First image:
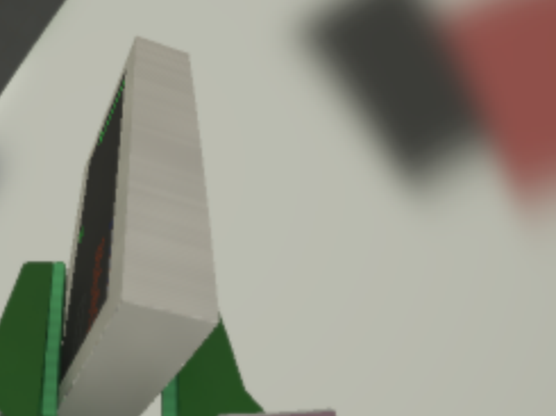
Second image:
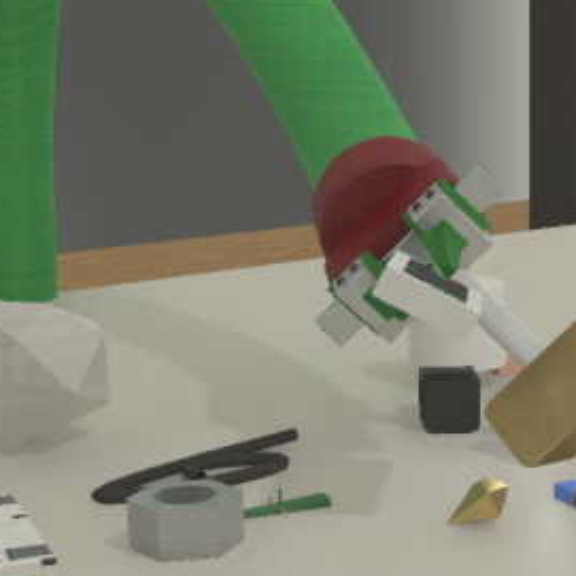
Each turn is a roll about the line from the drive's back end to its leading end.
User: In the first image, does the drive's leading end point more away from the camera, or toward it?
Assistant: Away

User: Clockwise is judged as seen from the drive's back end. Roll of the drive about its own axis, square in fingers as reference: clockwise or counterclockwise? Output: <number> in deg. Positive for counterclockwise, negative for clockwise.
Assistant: -18
